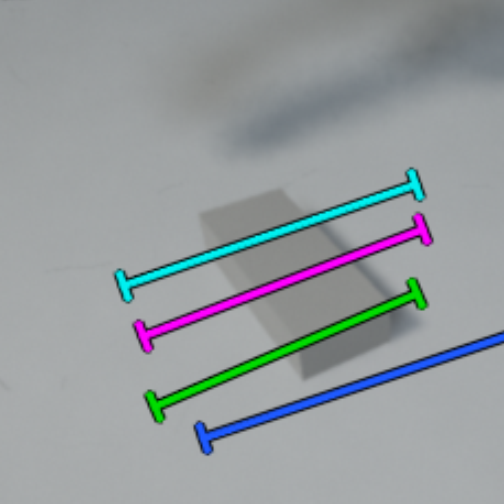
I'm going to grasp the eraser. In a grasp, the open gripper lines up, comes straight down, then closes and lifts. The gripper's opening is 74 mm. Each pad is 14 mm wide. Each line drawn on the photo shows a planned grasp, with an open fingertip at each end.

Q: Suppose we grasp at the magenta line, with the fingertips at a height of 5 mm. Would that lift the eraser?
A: Yes
